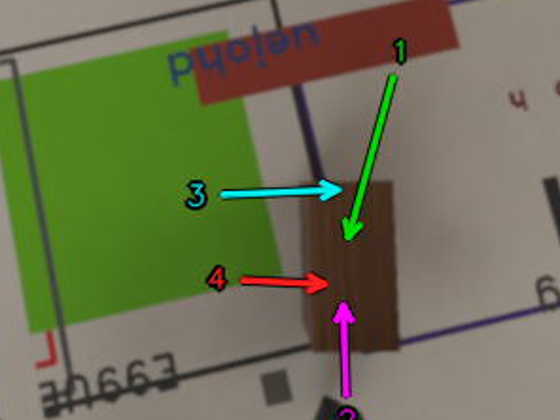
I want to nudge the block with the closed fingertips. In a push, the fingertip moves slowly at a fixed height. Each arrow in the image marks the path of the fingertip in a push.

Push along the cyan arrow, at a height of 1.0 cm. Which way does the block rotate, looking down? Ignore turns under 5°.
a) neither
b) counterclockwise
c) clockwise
c
